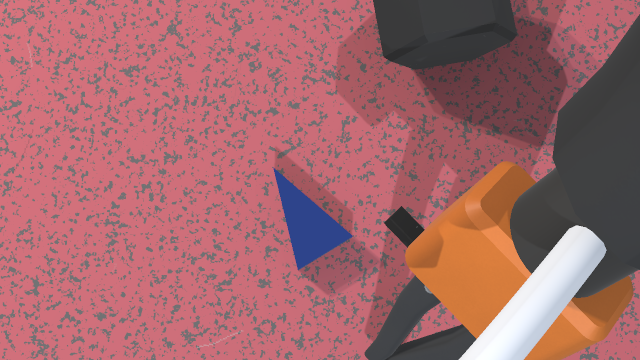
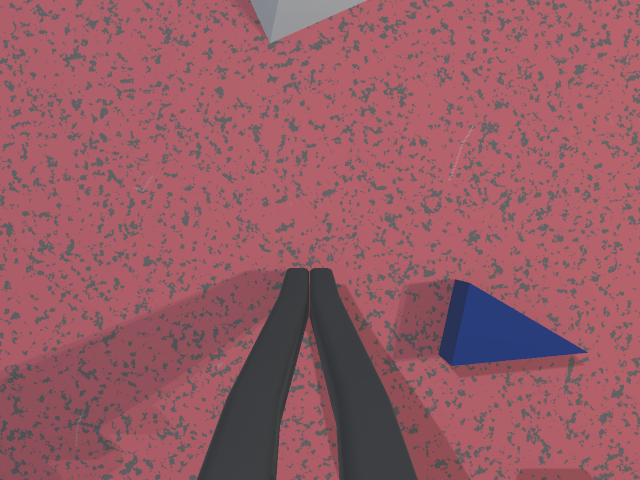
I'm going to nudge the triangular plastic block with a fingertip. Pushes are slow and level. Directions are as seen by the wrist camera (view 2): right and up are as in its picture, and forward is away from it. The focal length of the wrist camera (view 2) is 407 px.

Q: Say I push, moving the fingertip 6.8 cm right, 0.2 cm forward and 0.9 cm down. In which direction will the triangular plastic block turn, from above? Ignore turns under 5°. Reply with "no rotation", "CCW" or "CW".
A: CW

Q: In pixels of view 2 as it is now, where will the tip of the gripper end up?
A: [479, 302]

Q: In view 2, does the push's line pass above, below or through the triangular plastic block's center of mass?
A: Above it
